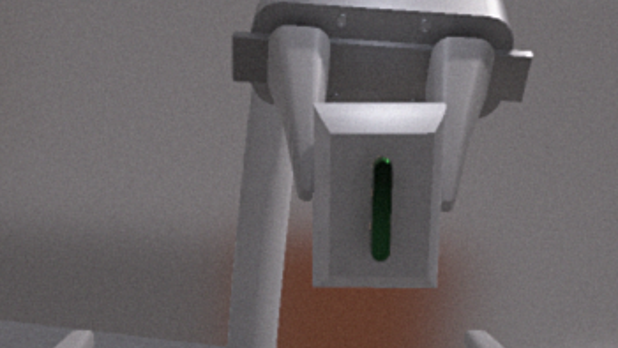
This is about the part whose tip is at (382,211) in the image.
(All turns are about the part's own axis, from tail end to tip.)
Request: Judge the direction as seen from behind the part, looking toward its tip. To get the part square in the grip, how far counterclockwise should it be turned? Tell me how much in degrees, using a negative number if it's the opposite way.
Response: 4

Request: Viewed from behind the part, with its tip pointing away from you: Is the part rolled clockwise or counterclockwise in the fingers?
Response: clockwise

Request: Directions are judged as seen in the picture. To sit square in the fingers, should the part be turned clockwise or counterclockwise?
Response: clockwise

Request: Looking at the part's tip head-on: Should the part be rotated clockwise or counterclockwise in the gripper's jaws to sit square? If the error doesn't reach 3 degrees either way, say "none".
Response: clockwise
